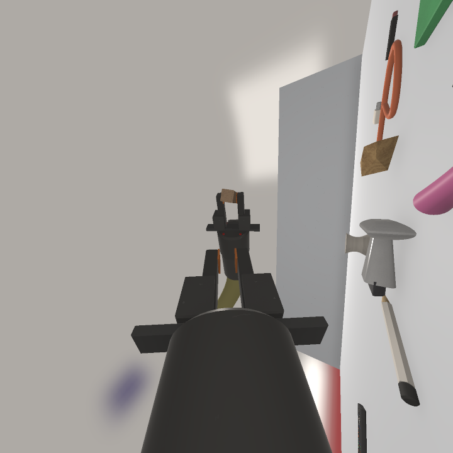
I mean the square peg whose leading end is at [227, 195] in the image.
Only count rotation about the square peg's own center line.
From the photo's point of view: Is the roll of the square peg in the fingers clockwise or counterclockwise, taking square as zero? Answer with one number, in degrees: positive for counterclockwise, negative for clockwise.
-10
